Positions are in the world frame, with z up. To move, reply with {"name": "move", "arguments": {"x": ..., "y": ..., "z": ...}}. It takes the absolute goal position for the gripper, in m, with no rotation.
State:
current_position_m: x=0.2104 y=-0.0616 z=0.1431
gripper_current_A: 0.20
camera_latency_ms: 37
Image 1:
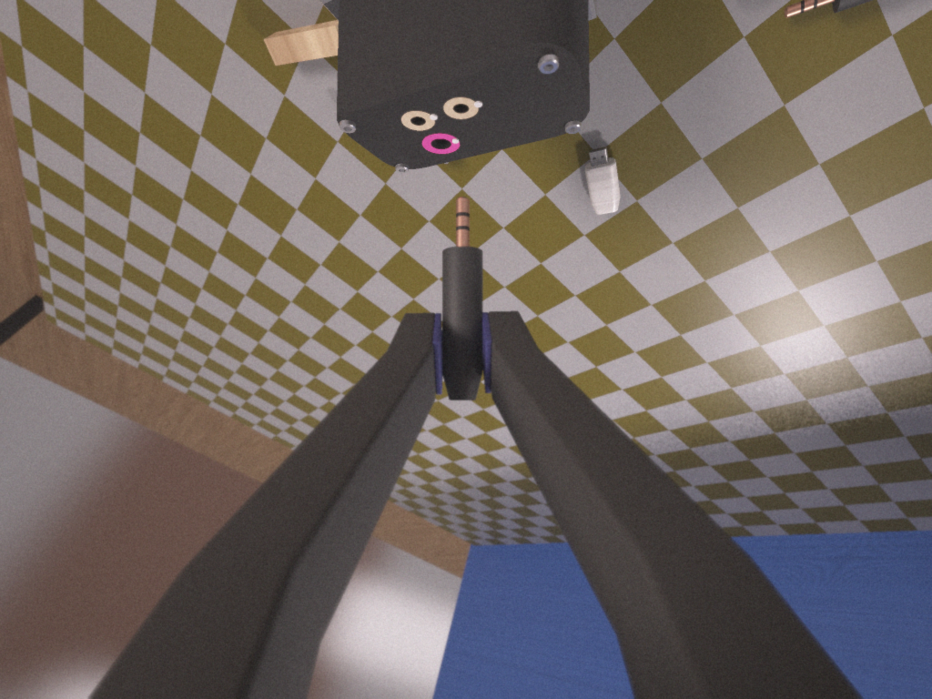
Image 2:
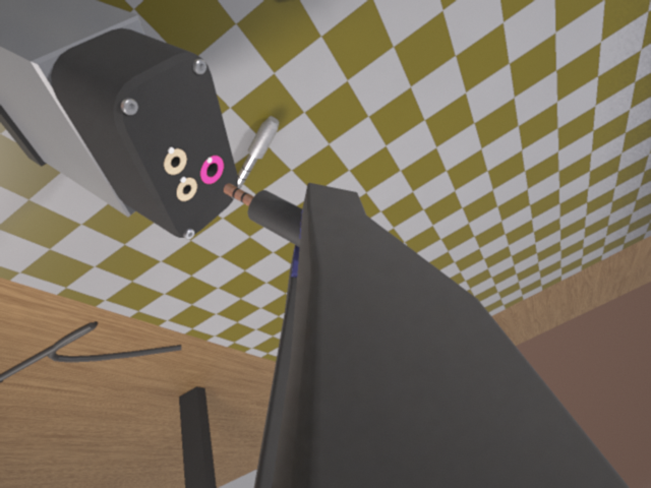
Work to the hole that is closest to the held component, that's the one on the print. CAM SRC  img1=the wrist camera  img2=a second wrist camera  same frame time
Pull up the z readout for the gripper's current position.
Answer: 0.1431 m
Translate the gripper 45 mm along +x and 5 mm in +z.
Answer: {"name": "move", "arguments": {"x": 0.2554, "y": -0.0616, "z": 0.1481}}
